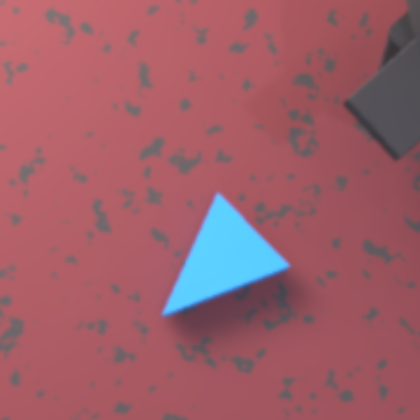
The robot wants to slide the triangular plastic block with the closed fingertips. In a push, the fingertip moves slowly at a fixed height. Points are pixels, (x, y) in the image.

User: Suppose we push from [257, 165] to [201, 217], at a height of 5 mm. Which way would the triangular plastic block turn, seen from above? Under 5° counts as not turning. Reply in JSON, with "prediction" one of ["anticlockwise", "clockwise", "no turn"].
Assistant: {"prediction": "anticlockwise"}
